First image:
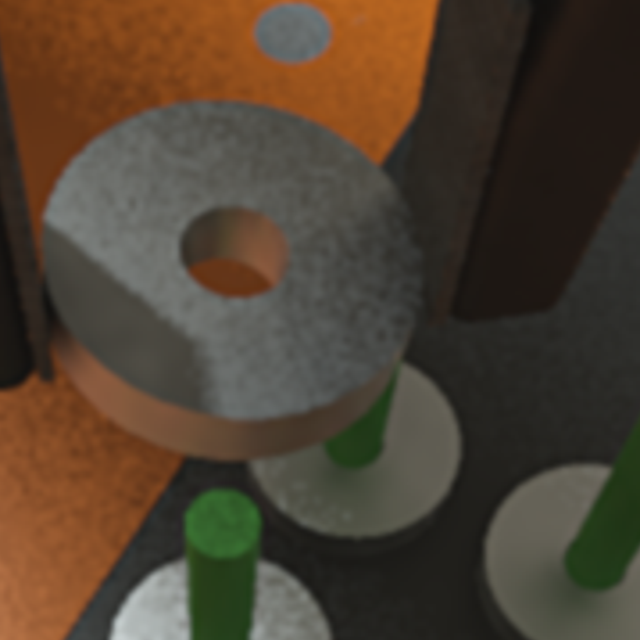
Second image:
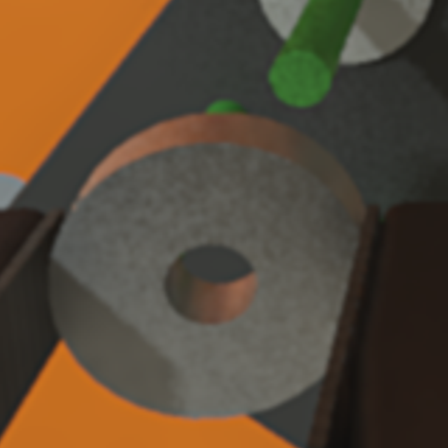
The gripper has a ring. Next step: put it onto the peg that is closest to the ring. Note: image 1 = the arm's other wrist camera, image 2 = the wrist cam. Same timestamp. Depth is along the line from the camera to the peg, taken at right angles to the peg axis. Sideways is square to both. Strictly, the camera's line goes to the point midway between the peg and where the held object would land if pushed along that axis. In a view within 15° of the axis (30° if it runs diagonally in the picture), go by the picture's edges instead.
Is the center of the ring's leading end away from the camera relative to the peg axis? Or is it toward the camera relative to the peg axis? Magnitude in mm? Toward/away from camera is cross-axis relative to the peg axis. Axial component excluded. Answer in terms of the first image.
0.0 mm

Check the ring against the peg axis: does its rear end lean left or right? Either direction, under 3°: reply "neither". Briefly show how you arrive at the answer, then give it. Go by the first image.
Leading end at [225, 302]
10 mm back along its center line: [243, 200]
If it were straight, that would be at [227, 202]
The difference has a component of 16.3 px right
At about 15.78 px/mm, that's 16.3 / 15.78 = 1.0 mm
Its rear end leans asin(1.0 / 10) = 6° that way, so its leading end points left
So: Right
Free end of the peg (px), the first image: [223, 523]
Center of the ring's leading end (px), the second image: [222, 246]
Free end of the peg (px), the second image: [300, 78]
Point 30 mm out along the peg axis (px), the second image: [230, 230]
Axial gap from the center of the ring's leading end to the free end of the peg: 32.2 mm
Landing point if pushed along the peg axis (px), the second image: [299, 78]
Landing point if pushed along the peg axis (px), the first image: [222, 523]
